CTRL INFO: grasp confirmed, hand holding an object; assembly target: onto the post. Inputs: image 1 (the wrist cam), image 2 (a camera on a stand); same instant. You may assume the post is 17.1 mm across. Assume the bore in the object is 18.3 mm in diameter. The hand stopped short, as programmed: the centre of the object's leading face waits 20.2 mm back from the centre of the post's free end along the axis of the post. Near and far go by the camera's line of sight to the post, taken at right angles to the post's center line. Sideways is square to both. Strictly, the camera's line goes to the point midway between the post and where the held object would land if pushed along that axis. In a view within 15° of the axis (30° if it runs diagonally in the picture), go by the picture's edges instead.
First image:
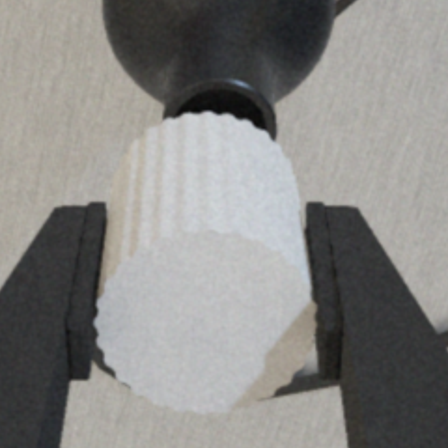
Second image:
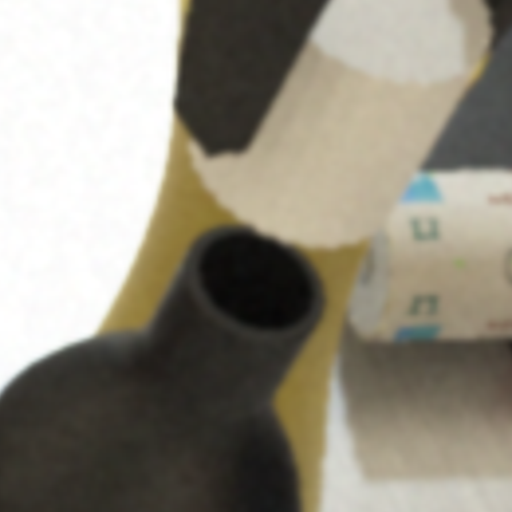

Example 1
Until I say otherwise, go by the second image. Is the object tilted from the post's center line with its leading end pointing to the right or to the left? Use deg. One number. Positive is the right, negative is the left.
1
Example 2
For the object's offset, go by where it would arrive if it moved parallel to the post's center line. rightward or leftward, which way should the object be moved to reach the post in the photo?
rightward
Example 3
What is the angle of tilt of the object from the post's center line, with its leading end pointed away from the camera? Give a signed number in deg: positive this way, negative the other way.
-2
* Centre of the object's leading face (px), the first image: [204, 194]
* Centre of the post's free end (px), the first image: [219, 130]
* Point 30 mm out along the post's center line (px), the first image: [220, 255]
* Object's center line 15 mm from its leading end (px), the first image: [205, 263]
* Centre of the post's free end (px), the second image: [256, 281]
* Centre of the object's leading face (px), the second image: [292, 162]
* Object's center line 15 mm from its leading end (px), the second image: [341, 70]
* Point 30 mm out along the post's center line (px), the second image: [350, 115]
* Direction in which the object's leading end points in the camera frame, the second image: [-0.22, 0.68, 0.70]
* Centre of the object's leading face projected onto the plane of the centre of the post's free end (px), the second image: [231, 271]
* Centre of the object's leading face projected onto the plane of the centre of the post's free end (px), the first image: [205, 117]
